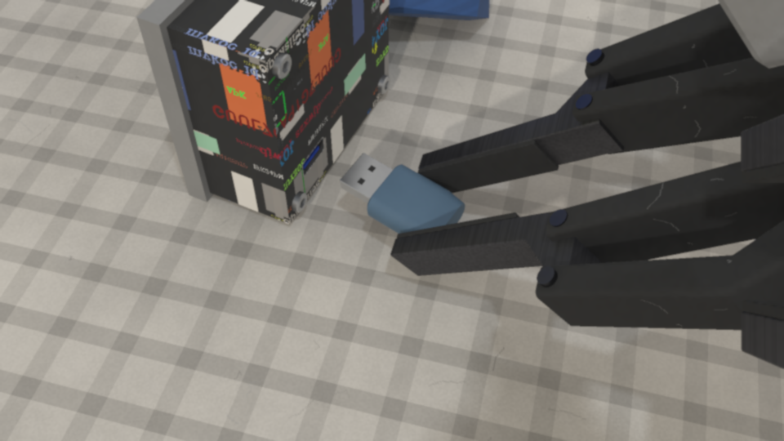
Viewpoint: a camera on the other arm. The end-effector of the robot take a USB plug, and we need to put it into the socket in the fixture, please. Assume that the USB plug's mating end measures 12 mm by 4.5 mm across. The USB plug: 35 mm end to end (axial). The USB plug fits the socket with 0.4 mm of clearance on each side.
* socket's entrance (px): (313,156)
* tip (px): (352,170)
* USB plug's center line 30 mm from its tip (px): (434,218)
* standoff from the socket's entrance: 13.6 mm
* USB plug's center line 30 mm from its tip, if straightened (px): (443,203)
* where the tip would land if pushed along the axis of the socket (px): (312,155)
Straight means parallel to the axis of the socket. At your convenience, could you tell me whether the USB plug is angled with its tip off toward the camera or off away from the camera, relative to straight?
Away
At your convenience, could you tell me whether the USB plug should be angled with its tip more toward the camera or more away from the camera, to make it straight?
Toward
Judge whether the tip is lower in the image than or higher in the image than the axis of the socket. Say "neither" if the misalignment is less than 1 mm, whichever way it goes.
neither
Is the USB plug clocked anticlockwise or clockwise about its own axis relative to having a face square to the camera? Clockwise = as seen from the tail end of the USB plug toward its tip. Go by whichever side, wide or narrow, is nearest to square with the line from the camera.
clockwise
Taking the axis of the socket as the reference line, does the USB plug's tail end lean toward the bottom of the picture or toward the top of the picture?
down
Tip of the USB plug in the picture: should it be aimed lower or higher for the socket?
lower
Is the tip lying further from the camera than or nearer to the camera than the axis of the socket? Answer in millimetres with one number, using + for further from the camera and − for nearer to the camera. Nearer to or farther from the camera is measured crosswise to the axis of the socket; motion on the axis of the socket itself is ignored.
-1.1
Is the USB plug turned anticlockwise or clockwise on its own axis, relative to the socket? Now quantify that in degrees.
anticlockwise, 10 degrees
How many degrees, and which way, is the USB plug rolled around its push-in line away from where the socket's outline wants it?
10° counterclockwise.
